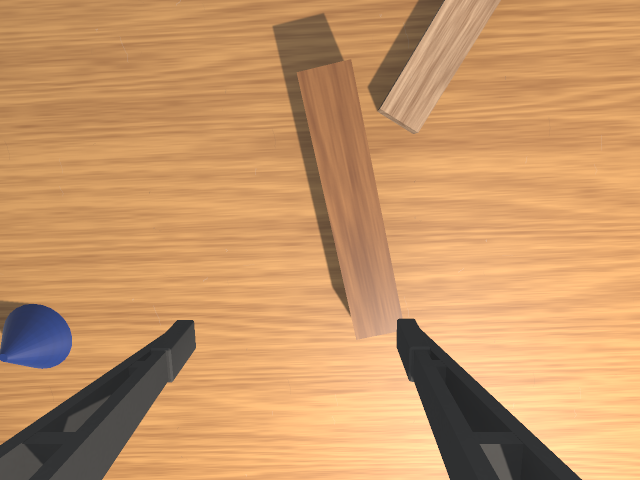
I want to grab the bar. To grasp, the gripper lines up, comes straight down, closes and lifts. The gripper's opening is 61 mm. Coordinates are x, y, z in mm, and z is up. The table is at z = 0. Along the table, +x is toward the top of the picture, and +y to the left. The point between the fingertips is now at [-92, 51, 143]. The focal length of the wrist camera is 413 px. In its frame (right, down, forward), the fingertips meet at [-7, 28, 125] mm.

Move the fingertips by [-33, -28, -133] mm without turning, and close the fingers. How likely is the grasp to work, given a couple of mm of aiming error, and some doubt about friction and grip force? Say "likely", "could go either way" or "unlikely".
likely

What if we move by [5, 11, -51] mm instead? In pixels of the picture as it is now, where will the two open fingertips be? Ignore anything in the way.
[206, 273] and [351, 272]

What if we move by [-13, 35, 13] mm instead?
[60, 397] and [277, 397]

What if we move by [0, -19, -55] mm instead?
[277, 281] and [418, 280]

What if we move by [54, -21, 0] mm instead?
[260, 154] and [480, 151]

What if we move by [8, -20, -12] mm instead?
[266, 295] and [453, 293]

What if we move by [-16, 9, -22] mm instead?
[193, 349] and [360, 348]

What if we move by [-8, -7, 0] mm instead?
[218, 358] and [417, 357]
